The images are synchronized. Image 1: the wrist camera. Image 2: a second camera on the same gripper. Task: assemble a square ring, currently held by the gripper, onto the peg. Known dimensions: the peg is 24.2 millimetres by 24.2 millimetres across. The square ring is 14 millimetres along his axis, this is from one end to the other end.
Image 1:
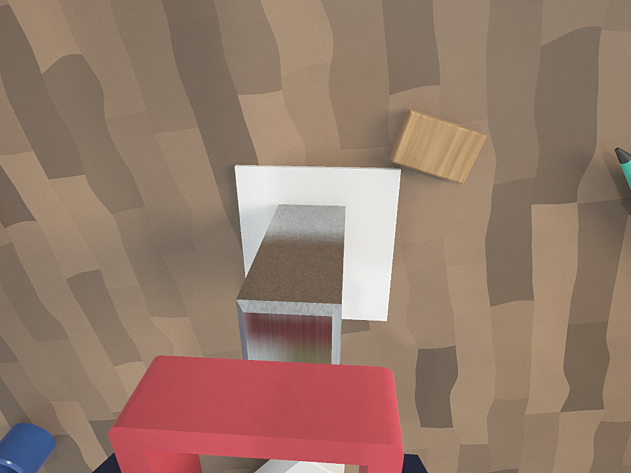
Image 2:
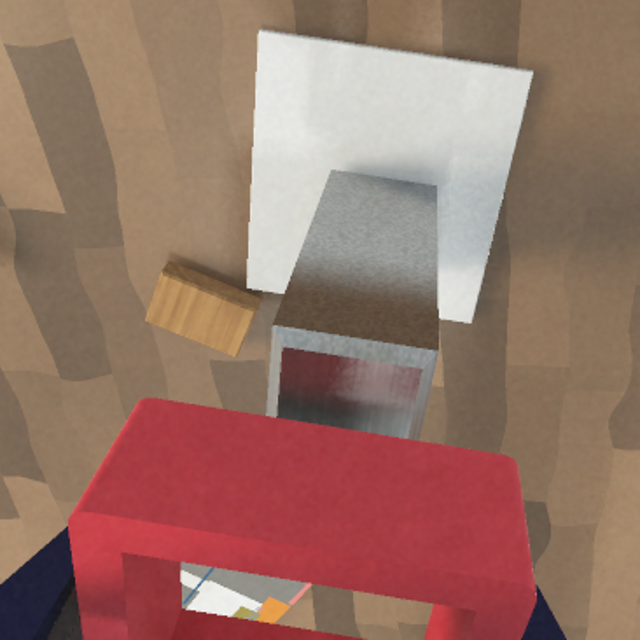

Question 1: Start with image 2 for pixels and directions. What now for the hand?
It's lined up and straight, so slide it straight on.
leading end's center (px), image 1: [276, 441]
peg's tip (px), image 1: [289, 348]
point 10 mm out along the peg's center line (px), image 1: [282, 381]
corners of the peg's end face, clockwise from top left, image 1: [243, 312], [332, 316], [331, 382], [250, 377]
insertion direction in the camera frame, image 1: [0.08, -0.45, 0.89]
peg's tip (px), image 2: [344, 410]
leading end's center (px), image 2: [311, 550]
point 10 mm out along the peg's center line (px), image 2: [335, 463]
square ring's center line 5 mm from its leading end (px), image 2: [303, 591]
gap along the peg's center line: 2.37 cm
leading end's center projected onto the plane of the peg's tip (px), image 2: [338, 405]
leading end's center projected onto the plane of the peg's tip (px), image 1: [293, 351]
